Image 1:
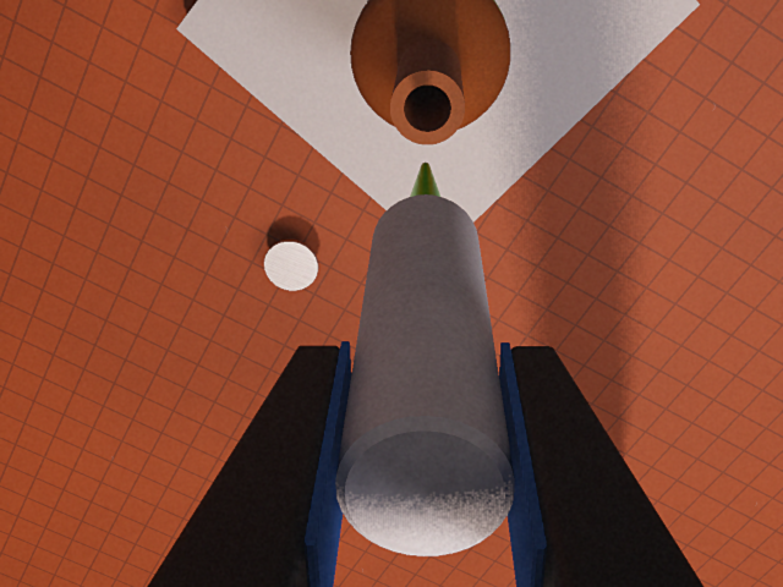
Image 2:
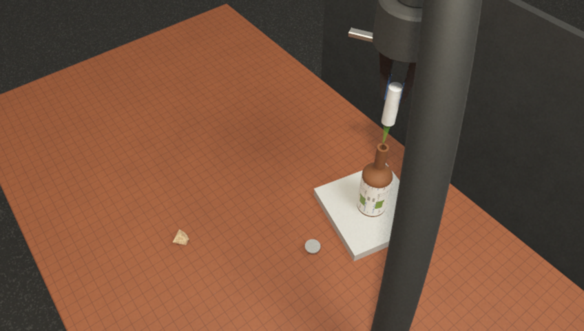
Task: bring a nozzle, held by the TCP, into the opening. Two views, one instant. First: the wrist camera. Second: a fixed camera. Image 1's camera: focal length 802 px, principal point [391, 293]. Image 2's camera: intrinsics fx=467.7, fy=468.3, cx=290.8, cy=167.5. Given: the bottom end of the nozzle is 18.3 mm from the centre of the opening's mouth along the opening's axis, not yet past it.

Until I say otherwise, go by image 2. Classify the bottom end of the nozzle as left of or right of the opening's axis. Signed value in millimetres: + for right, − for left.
-1.2
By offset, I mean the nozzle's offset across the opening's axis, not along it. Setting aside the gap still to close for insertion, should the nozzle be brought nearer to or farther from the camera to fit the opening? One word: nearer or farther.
farther
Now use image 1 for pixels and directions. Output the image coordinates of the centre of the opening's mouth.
[427, 108]
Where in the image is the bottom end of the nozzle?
[425, 166]
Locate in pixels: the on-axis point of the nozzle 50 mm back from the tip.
[425, 265]
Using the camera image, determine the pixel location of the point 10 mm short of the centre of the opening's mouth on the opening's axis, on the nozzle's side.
[426, 119]
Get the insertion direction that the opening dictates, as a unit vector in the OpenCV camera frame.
[0.05, -0.45, 0.89]
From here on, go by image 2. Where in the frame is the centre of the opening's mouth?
[383, 147]
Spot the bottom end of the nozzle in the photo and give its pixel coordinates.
[383, 142]
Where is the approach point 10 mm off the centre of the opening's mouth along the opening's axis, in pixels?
[384, 142]
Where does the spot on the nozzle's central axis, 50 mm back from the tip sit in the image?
[388, 117]
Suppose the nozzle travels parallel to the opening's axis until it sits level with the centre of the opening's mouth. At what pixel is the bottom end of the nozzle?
[381, 151]
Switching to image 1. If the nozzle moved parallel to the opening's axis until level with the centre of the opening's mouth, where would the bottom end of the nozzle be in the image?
[426, 142]
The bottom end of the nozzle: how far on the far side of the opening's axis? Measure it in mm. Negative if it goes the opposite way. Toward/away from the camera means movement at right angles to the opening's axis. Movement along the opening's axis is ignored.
8.0
